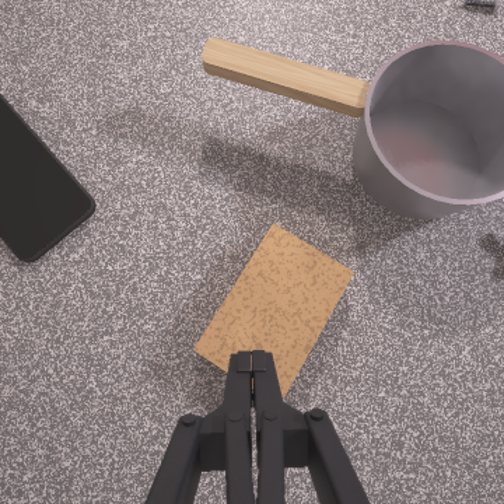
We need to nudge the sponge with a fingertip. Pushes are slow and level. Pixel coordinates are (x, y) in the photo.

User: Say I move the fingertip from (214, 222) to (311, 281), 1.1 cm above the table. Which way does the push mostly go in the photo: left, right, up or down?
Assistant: right

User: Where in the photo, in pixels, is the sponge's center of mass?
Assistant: (274, 310)

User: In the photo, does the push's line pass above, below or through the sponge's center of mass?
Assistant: Above it

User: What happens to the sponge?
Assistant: It slides, and turns clockwise by about 50° (seen from above).
